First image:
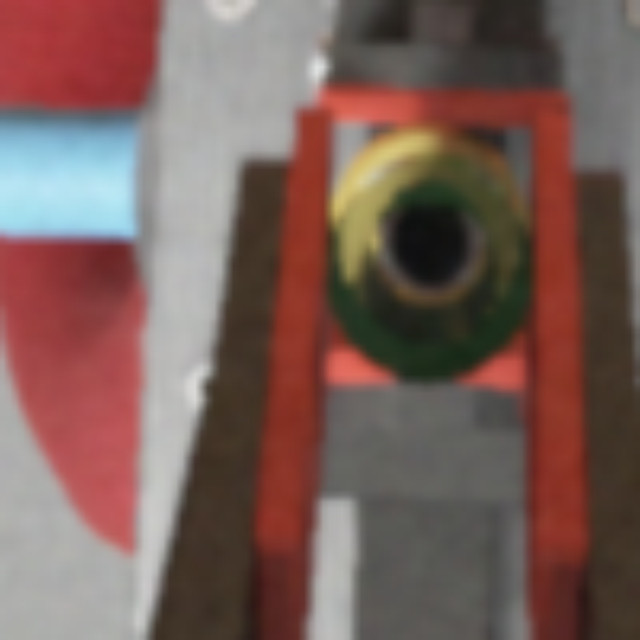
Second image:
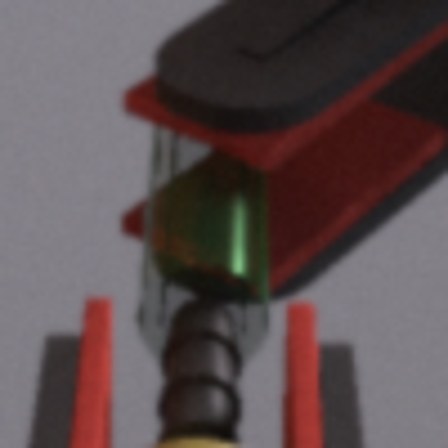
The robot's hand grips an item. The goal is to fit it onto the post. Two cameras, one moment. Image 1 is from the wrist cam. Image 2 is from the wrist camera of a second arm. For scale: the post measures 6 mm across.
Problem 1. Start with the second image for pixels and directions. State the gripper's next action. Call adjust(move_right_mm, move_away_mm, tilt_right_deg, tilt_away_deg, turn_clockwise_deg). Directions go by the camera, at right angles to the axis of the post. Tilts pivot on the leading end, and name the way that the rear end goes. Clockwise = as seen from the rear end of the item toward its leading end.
adjust(0.0, 0.0, 0, 0, 0)
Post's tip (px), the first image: x=429, y=243
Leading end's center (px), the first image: x=429, y=243
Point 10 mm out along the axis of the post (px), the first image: x=429, y=252
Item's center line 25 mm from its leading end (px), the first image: x=429, y=268
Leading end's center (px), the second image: x=202, y=323
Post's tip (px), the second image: x=202, y=324
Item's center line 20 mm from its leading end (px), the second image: x=208, y=175
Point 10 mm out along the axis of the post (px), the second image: x=205, y=246
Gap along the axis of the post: 0.2 mm
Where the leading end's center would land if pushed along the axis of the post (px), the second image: x=202, y=324
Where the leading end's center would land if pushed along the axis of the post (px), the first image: x=429, y=243
